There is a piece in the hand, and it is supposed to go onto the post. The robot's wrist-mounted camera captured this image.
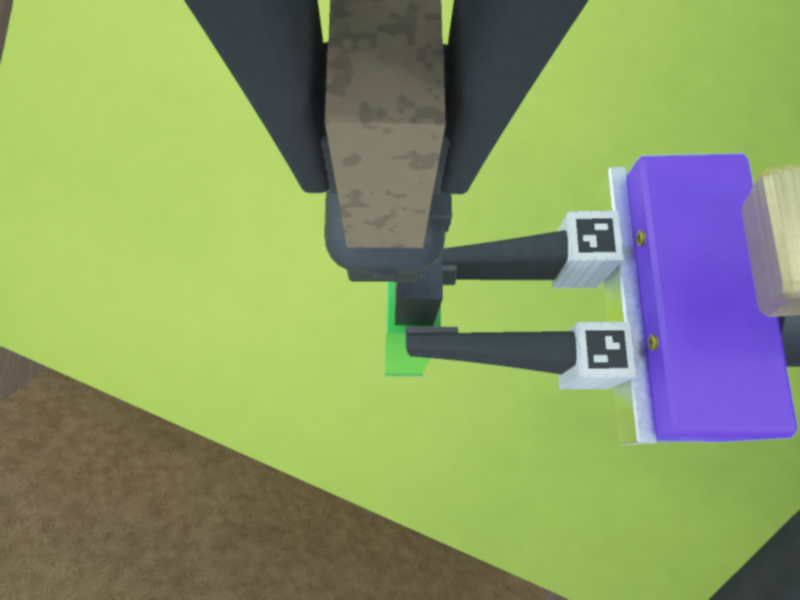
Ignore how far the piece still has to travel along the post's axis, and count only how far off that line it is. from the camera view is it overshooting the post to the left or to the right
to the left

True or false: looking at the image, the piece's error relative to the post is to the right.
False
